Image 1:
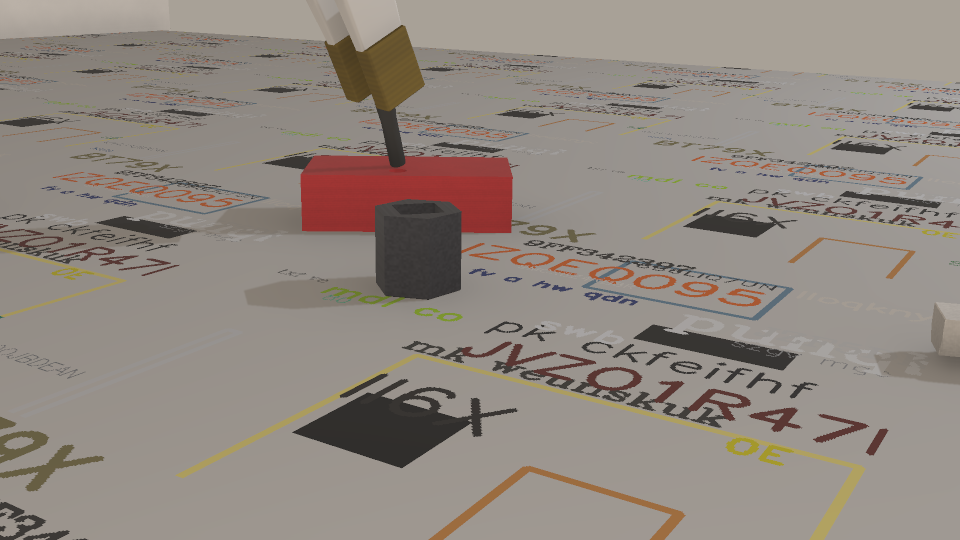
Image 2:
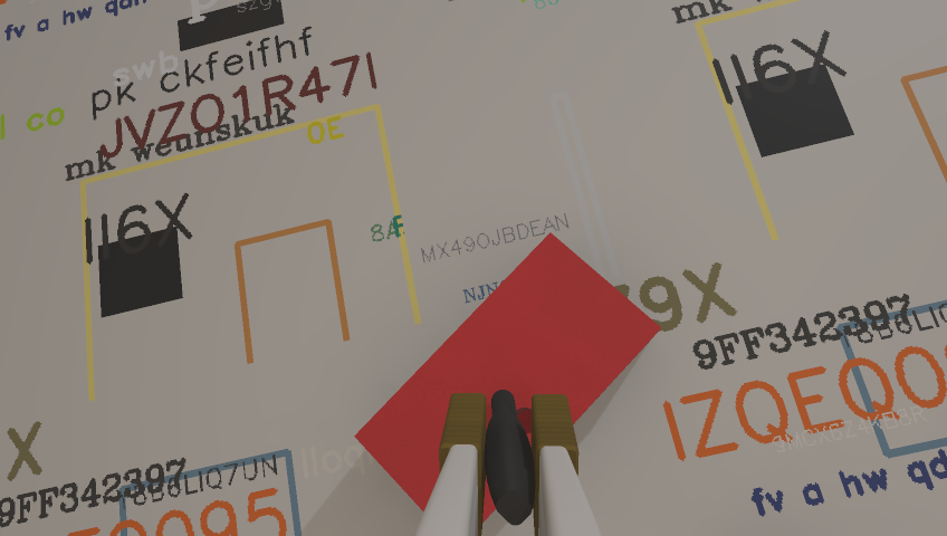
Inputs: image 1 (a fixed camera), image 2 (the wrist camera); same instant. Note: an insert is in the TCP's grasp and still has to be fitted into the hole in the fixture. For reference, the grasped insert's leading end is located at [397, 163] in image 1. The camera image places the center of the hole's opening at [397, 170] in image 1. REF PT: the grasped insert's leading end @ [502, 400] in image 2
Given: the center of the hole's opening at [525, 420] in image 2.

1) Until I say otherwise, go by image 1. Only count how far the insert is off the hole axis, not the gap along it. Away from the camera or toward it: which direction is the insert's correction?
Toward the camera.

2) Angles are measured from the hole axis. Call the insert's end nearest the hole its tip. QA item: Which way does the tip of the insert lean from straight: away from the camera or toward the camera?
The tip leans 17° away from the camera.

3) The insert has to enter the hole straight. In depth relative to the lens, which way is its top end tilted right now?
Toward the lens
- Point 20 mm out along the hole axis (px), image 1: [397, 115]
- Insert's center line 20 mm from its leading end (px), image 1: [387, 114]
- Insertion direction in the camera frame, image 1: [-0.02, 0.96, 0.28]
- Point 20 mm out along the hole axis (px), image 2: [520, 417]
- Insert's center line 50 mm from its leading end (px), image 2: [510, 477]
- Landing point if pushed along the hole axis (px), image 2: [503, 400]
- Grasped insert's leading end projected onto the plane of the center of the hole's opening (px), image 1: [397, 166]

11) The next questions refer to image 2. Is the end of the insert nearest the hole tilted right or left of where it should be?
left

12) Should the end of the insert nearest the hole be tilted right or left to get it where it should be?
right

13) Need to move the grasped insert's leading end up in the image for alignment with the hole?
No

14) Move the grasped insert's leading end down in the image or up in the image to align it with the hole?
Down
